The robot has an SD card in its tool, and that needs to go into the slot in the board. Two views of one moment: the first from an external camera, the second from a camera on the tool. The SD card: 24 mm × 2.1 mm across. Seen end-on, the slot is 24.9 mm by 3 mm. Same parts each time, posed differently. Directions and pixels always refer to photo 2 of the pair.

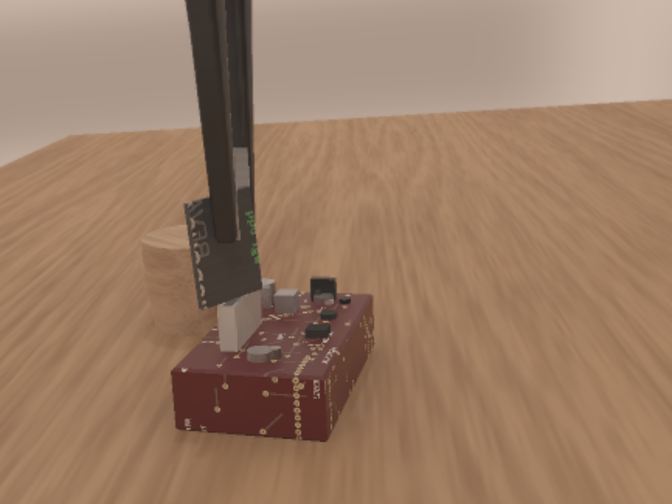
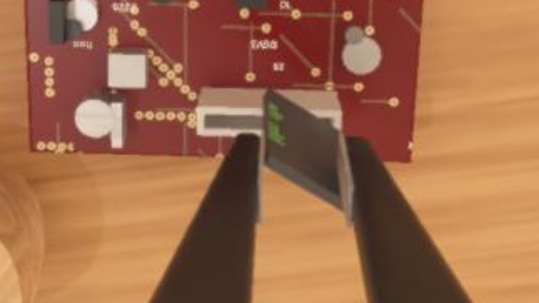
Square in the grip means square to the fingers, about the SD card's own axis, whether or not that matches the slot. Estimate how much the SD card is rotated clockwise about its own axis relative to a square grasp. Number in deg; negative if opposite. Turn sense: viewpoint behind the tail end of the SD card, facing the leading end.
31

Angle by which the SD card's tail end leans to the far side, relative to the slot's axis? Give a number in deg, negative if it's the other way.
4

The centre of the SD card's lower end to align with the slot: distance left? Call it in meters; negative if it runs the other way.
0.009

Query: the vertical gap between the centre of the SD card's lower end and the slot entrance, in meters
0.001

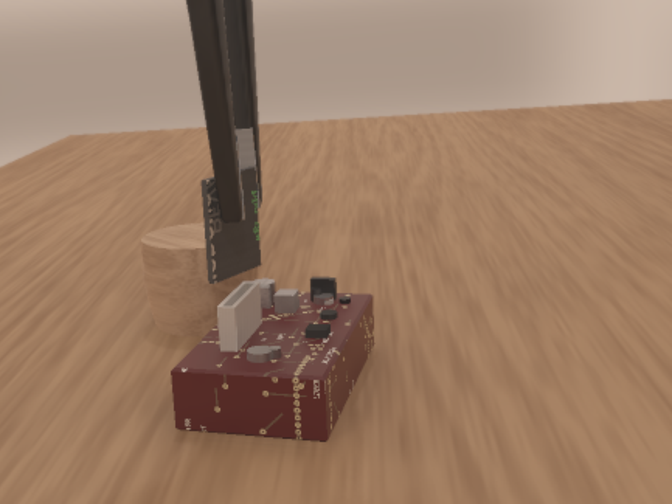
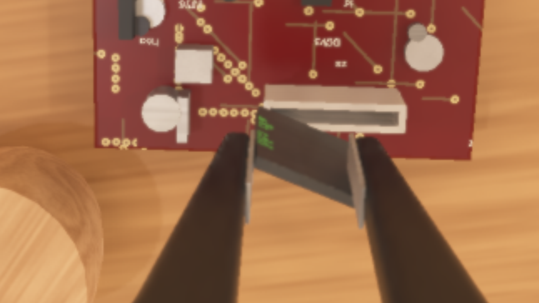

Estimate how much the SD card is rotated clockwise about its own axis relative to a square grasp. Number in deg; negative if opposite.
21

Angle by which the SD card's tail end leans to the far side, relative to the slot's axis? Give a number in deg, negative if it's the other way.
0

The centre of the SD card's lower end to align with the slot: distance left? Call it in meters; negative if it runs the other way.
-0.004

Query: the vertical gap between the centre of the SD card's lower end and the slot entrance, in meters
0.005

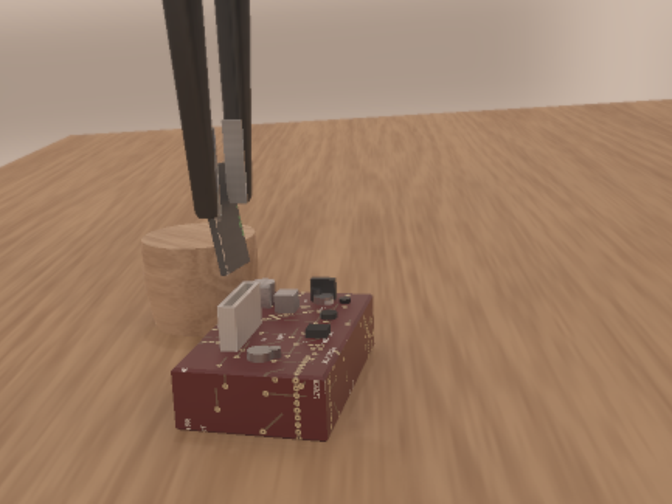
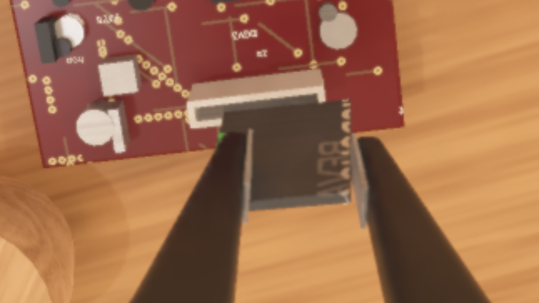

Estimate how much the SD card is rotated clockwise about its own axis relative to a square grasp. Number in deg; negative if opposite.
-11

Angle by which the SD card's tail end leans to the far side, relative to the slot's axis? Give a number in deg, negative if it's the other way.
12

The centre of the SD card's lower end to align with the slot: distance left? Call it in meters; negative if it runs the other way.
0.006

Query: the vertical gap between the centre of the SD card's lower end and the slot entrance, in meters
0.010

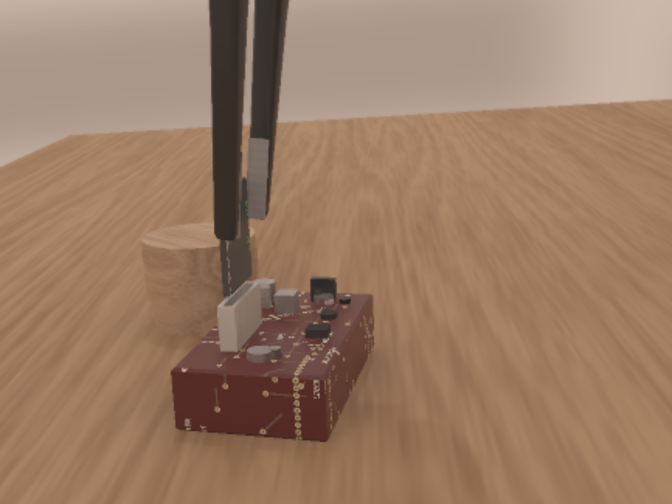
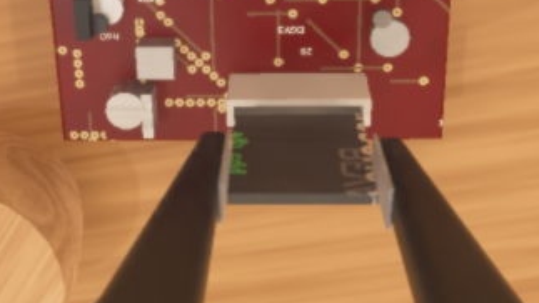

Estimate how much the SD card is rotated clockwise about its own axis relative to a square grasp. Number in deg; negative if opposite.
-2

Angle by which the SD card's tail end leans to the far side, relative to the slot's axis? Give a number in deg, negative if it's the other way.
0

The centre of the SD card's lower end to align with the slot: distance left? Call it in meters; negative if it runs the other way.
0.000

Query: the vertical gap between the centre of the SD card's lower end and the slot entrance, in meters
0.003

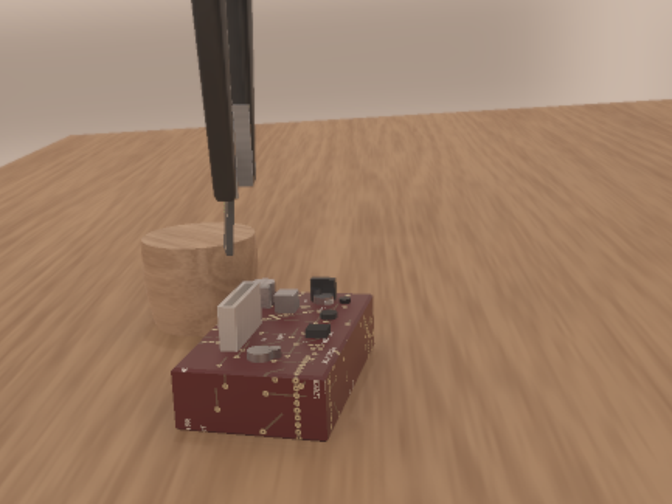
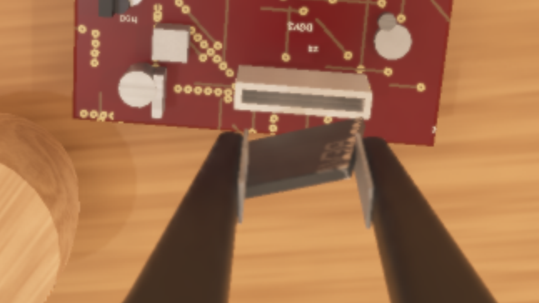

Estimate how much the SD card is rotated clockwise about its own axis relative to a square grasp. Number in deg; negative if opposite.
-17

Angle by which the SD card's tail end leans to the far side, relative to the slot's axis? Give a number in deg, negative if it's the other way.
-4

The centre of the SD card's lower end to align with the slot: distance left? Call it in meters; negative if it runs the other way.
-0.001

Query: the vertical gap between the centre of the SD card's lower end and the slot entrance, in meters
0.014
